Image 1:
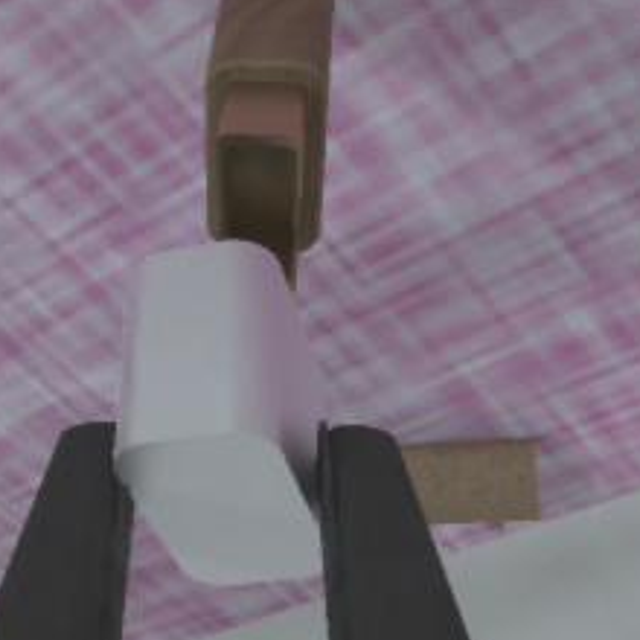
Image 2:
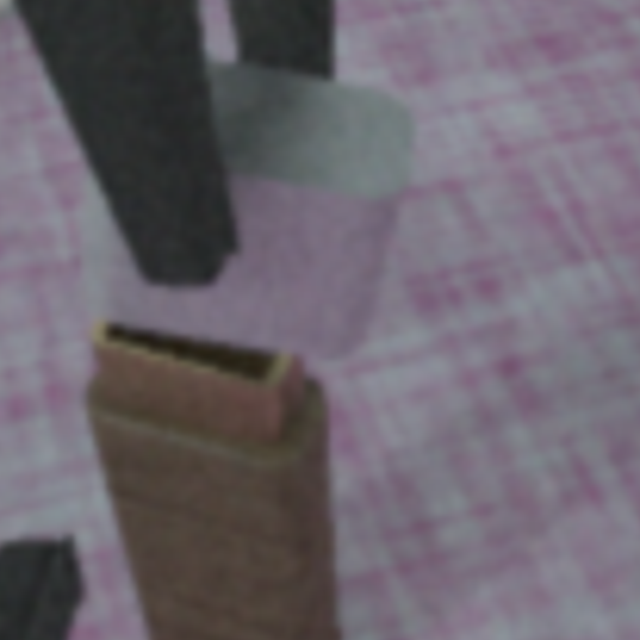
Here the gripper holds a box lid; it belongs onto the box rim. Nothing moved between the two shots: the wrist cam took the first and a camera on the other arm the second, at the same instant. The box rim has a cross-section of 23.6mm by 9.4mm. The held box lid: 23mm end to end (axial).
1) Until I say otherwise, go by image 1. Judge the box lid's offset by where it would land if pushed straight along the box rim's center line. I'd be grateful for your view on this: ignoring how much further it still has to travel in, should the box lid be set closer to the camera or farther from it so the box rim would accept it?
closer
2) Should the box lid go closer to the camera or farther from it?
Closer
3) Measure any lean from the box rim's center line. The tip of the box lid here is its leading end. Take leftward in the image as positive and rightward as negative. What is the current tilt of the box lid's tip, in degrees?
5.2°
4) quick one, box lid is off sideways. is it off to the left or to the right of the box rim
to the left
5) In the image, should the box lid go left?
No
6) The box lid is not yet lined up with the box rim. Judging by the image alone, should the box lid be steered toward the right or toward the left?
Toward the right
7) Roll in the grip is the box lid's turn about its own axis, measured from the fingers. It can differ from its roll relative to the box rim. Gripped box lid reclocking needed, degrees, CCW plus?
-15.5°
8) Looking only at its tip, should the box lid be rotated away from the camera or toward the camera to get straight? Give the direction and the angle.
Away from the camera, 9.6°
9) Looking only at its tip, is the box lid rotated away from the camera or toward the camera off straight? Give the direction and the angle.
Toward the camera, 9.6°
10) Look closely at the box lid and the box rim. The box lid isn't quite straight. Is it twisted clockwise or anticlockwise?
anticlockwise
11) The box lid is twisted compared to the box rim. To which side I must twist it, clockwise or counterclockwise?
Clockwise
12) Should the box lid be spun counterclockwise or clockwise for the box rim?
Clockwise
